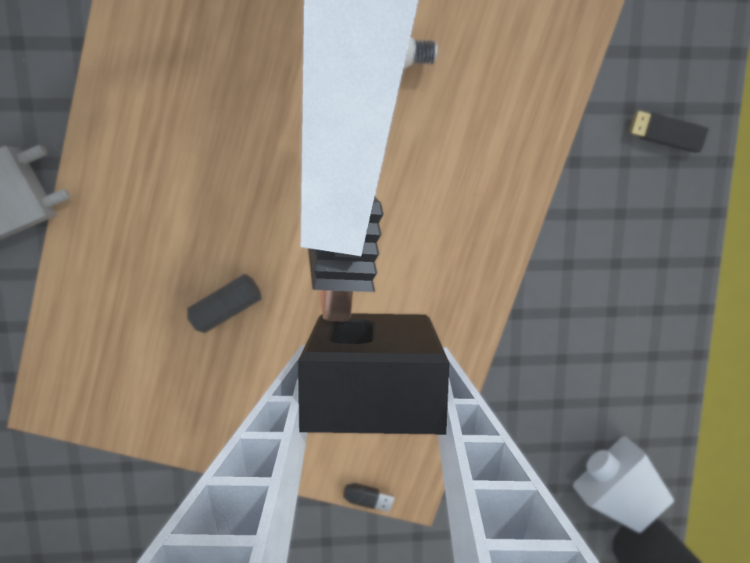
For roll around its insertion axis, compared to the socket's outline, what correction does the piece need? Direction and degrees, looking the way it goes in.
Clockwise 10°
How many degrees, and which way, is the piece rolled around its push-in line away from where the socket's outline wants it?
10° counterclockwise.
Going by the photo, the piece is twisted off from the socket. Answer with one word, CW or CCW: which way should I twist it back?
CW
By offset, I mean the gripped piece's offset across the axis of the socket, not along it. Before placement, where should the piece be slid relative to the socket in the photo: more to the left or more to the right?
It should be slid more to the right.
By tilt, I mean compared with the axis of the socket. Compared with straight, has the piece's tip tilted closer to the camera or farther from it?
Farther from the camera.
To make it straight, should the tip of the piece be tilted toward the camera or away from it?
The tip should be tilted 9° toward the camera.
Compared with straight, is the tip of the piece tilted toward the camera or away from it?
The tip is tilted 9° away from the camera.
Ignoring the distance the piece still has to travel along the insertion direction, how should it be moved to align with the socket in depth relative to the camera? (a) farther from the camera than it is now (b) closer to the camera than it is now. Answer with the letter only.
b
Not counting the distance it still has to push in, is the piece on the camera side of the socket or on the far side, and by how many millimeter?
On the far side, 19.5 mm.
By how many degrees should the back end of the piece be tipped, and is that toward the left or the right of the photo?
4°, toward the left.
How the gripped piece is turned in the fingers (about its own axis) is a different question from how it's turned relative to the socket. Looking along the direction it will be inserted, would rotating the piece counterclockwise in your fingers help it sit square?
No
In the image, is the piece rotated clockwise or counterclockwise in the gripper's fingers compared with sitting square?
counterclockwise
